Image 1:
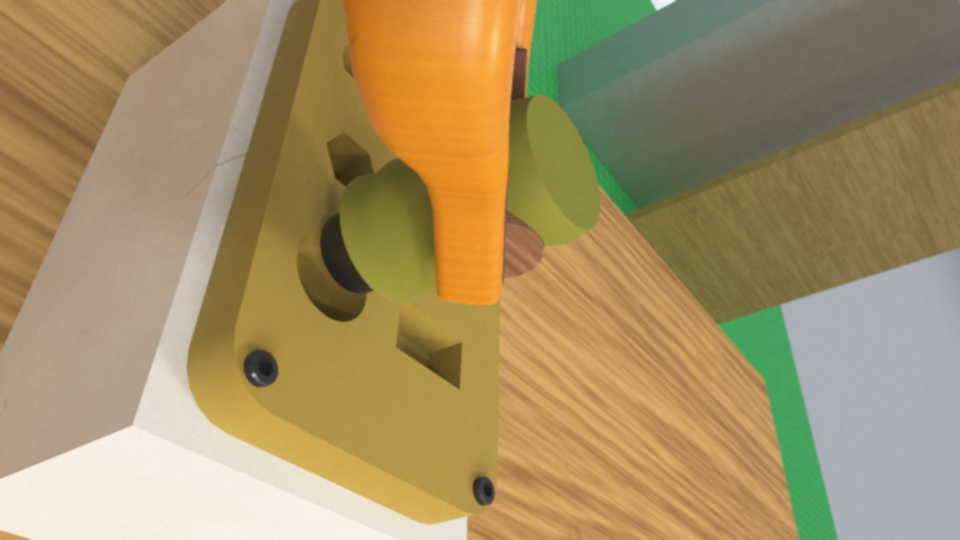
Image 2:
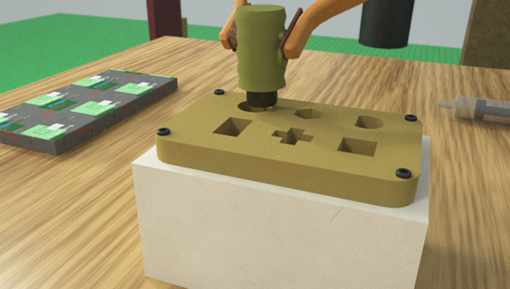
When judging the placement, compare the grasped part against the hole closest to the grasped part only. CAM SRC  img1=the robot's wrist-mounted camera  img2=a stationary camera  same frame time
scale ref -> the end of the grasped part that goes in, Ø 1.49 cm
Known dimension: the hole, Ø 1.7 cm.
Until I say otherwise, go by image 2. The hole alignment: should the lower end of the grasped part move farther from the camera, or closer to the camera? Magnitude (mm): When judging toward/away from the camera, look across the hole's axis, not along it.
Farther, 1.8 mm

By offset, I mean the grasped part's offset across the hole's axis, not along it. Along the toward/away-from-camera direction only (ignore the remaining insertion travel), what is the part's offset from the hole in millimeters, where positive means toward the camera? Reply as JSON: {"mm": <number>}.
{"mm": 1.8}

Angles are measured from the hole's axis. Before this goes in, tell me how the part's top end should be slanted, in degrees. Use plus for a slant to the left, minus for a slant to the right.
-2°

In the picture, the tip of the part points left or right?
right
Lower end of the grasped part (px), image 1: (349, 255)
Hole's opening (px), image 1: (333, 275)
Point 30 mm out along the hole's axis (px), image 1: (470, 211)
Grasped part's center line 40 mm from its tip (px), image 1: (542, 172)
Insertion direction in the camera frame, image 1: [-0.81, 0.34, 0.49]
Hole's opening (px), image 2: (254, 106)
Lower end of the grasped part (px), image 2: (261, 102)
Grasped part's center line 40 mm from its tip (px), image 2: (260, 17)
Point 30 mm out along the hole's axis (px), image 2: (255, 44)
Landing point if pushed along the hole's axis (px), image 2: (261, 107)
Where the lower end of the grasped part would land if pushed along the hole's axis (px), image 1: (338, 260)
